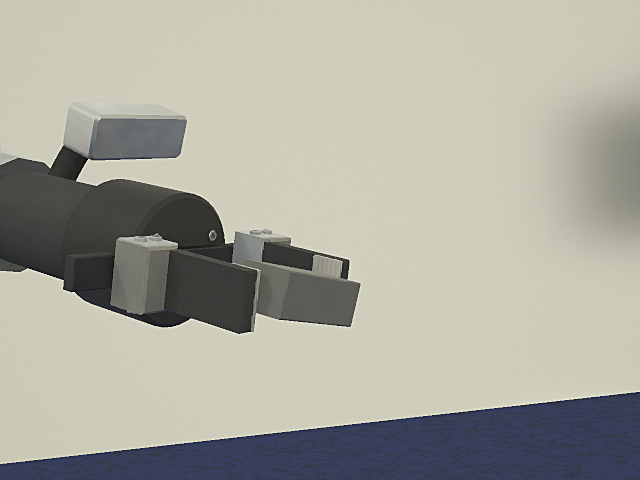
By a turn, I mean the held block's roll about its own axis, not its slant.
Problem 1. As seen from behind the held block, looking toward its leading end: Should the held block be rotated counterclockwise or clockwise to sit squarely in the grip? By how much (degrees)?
10° clockwise
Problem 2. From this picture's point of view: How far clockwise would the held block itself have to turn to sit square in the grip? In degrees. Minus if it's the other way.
-10
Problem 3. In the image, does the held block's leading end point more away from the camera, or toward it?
Toward
